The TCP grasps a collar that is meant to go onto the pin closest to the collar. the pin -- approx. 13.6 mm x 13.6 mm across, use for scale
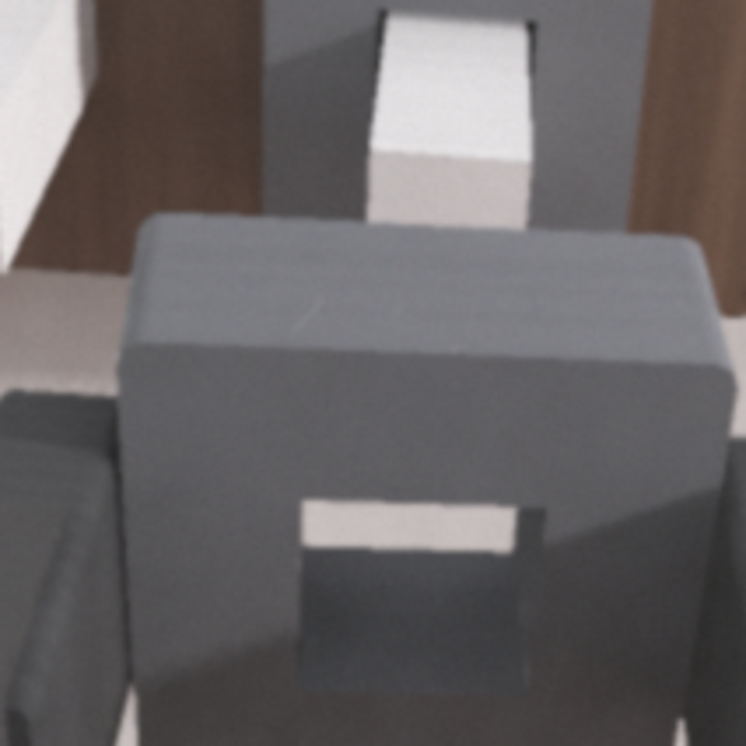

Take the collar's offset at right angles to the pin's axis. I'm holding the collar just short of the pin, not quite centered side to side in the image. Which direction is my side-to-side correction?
Rightward.
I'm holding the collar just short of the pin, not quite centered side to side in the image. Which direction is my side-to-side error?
Leftward.
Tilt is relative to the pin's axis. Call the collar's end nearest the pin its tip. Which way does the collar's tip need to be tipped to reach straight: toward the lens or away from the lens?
Away from the lens, by 4°.
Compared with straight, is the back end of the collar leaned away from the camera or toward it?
Away from the camera
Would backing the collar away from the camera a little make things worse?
Yes
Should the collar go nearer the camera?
Yes
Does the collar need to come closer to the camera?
Yes.
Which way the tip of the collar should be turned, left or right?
It should be turned to the right.
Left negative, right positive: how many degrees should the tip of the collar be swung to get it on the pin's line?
3°
